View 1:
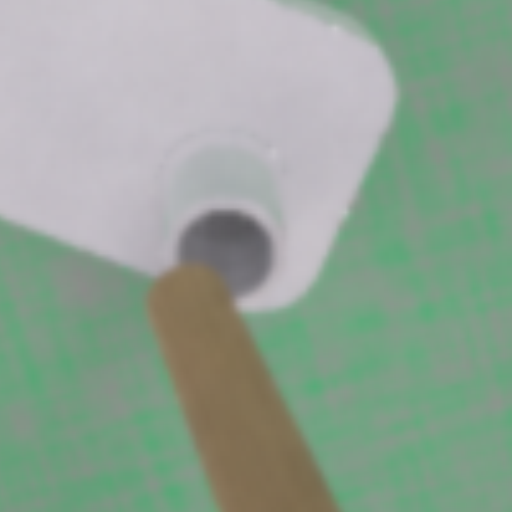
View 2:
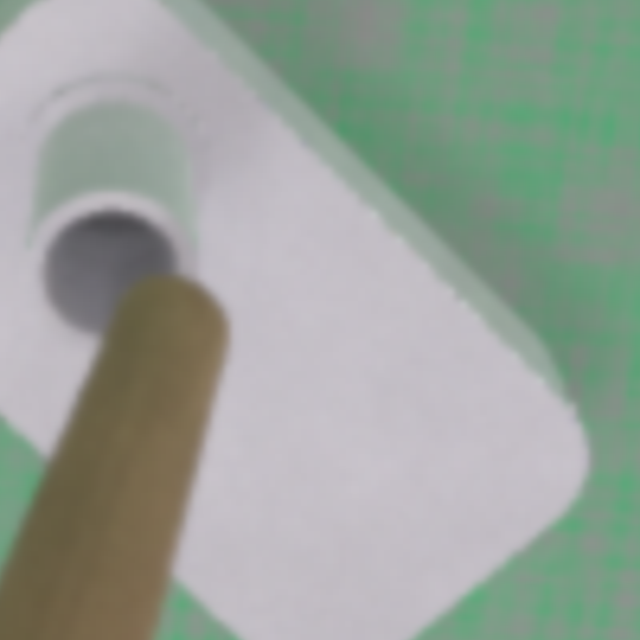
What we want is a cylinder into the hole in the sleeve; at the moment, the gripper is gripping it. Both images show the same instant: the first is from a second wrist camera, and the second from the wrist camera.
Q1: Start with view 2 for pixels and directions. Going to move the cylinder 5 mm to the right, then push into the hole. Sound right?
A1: Not yet. That move goes the wrong way. Tilt the cylinder's back end 9° to the right and 6° further from the camera, pivoting on its tip. Move the cylinder 5 mm to the left. Then slide it straight in.
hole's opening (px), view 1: x=225, y=255
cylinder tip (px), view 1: x=187, y=302
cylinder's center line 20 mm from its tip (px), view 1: x=220, y=377
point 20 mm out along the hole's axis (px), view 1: x=228, y=317
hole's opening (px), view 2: x=111, y=274
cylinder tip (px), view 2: x=170, y=332
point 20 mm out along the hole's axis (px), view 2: x=109, y=387
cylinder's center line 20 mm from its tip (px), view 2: x=135, y=435
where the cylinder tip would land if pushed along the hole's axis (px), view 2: x=167, y=275
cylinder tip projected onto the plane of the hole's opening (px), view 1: x=188, y=270
